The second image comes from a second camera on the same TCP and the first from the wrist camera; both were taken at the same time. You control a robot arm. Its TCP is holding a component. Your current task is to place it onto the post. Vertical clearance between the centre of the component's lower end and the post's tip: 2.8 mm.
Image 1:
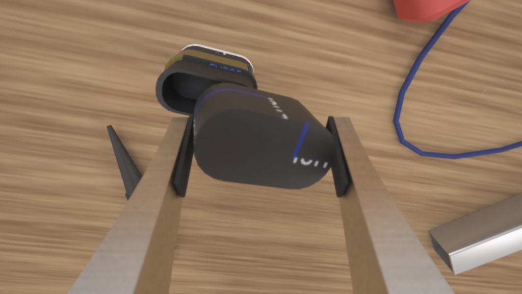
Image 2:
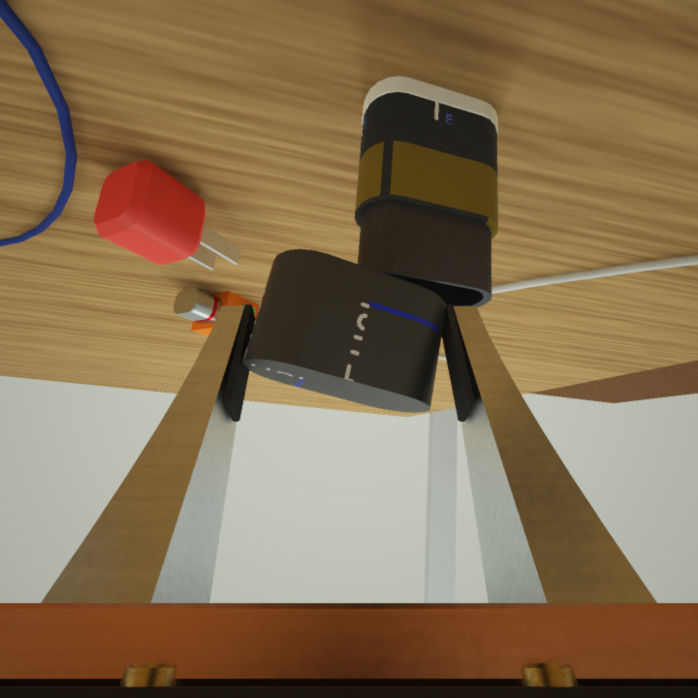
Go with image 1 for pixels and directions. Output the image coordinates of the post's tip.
[207, 98]
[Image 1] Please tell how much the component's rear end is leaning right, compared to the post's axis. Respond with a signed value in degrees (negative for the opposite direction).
8
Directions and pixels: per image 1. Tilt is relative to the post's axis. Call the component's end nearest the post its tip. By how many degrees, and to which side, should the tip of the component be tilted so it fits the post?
8° to the right
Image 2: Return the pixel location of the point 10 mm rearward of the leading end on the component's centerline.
[349, 337]
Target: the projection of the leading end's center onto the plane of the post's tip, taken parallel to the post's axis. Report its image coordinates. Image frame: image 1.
[252, 116]
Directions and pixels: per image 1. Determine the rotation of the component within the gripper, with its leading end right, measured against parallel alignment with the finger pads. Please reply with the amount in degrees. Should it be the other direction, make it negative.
-12
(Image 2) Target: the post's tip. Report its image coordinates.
[423, 292]
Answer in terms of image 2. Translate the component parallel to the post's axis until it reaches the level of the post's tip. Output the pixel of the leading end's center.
[361, 275]
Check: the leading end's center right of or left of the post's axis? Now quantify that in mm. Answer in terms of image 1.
13.6 mm right
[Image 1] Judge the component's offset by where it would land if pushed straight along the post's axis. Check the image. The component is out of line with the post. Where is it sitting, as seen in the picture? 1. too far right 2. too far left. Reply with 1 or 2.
1
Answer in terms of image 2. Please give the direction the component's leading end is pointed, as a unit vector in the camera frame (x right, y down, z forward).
[0.21, -0.93, 0.29]
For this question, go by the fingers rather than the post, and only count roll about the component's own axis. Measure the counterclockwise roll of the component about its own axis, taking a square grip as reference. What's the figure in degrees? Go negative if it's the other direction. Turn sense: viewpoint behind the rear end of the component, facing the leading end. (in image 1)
-17
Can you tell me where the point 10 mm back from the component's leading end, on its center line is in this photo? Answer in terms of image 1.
[260, 135]
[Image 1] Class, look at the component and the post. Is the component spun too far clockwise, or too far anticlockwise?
clockwise
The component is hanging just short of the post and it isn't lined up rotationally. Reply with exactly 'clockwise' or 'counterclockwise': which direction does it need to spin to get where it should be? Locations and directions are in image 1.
counterclockwise
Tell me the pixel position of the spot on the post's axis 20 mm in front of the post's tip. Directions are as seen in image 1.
[198, 124]
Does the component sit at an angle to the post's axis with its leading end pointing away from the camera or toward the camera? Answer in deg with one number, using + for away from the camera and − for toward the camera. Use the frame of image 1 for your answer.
-2
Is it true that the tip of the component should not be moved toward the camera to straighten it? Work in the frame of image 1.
Yes
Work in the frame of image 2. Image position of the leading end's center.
[360, 289]
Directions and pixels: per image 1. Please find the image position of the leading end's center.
[253, 120]
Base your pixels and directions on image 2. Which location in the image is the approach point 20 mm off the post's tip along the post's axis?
[420, 388]
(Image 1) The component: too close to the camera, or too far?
Too far
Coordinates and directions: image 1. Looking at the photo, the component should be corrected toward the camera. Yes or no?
Yes
